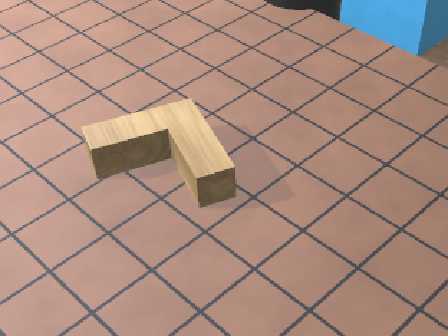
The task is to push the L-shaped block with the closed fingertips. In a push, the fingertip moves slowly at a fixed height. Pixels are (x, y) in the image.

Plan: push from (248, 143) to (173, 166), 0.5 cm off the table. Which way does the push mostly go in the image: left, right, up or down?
left

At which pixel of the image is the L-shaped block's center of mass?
(167, 147)

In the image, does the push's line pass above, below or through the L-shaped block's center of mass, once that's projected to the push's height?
Below it

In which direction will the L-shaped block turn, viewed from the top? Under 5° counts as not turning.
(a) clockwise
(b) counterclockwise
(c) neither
a
